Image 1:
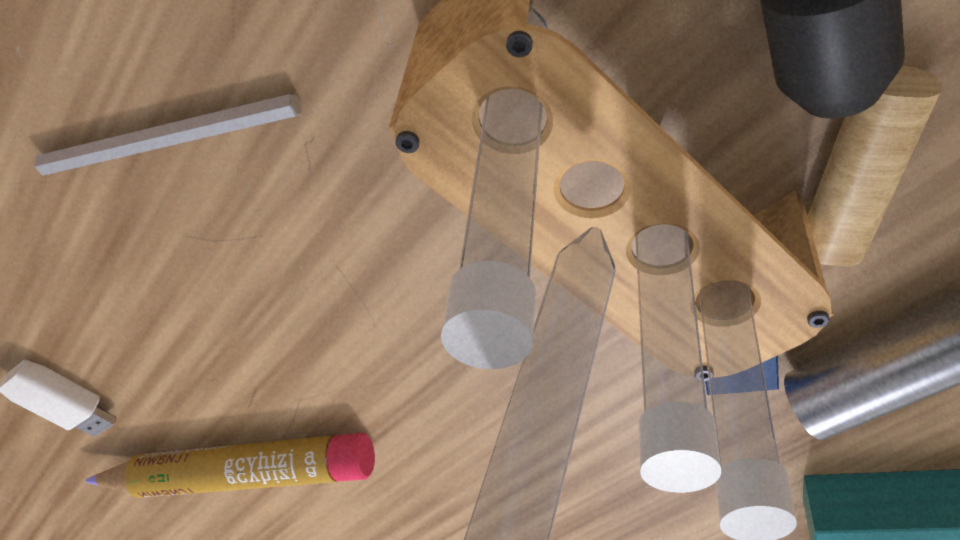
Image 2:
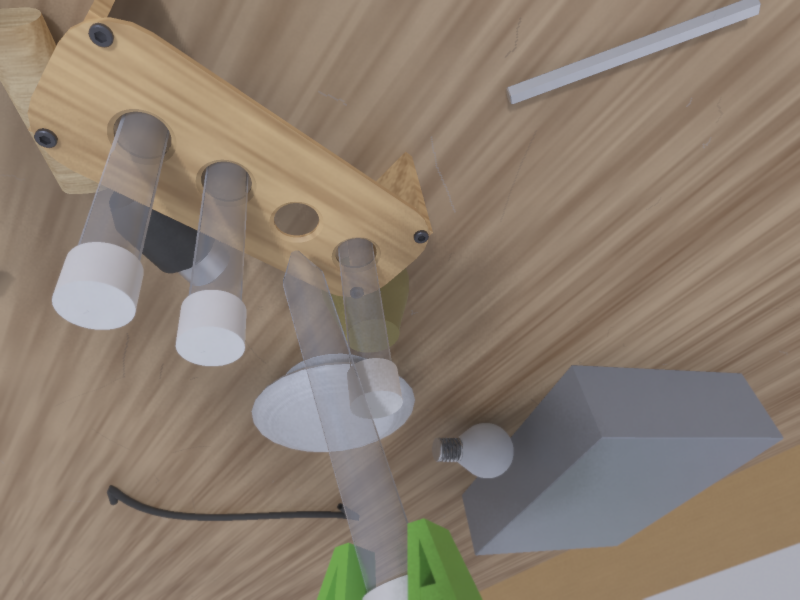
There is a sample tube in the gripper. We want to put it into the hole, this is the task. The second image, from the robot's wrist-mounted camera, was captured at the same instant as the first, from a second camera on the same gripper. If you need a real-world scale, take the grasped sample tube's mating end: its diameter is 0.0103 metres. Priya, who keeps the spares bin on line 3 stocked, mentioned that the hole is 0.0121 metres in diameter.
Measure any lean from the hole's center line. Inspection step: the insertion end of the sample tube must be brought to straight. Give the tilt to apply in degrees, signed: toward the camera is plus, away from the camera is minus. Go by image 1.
3°
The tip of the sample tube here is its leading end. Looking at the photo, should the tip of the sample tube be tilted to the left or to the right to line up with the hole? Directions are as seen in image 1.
To the left.
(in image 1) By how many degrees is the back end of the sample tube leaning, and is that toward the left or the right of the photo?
10°, toward the left.
